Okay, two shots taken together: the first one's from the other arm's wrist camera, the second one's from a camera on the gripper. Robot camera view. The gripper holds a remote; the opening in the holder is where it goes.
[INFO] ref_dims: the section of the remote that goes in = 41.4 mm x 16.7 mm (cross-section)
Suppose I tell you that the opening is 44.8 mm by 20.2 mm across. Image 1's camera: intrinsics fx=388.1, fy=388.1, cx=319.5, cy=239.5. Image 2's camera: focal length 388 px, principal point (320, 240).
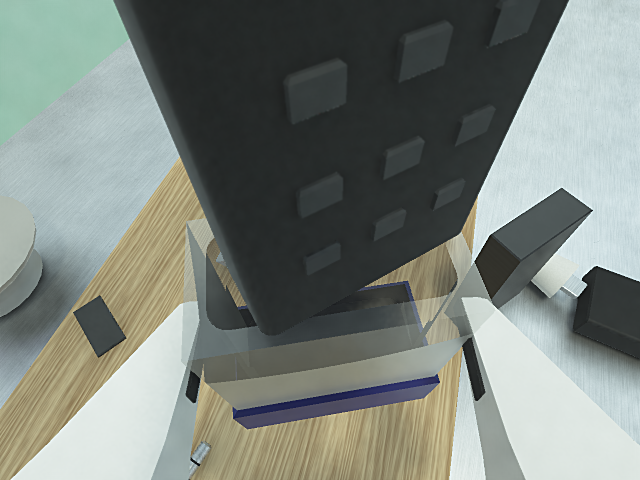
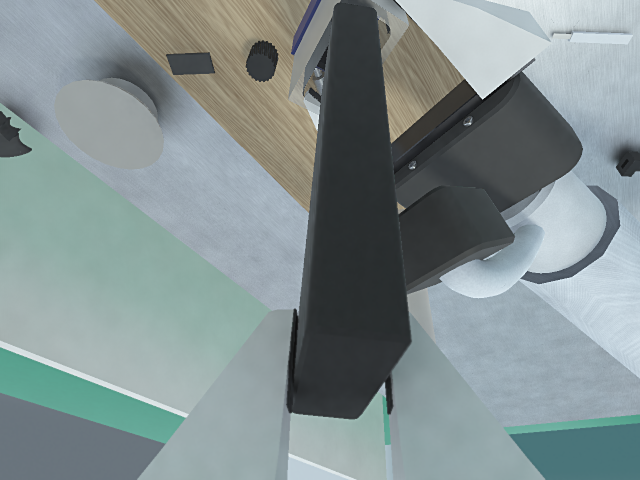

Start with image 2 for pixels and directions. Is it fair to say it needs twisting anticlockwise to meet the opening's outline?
No
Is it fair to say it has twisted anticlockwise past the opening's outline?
Yes
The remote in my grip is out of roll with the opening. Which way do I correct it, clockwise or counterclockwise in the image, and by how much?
Clockwise, by 21°.
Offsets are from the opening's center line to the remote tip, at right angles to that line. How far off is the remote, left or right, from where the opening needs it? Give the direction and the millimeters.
1.3 mm right
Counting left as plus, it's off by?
-1.3 mm
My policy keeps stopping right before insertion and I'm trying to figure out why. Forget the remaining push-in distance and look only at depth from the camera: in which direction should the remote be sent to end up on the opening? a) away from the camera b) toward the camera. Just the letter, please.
a
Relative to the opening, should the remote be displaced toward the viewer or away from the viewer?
Away from the viewer
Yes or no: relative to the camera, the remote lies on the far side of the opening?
No
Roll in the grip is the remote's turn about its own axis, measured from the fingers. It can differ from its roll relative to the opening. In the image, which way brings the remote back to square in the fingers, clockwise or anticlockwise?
anticlockwise
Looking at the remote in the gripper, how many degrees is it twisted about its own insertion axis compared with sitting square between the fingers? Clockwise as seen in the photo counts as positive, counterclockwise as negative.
10°
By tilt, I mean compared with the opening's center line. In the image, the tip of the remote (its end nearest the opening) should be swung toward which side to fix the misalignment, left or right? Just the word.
left
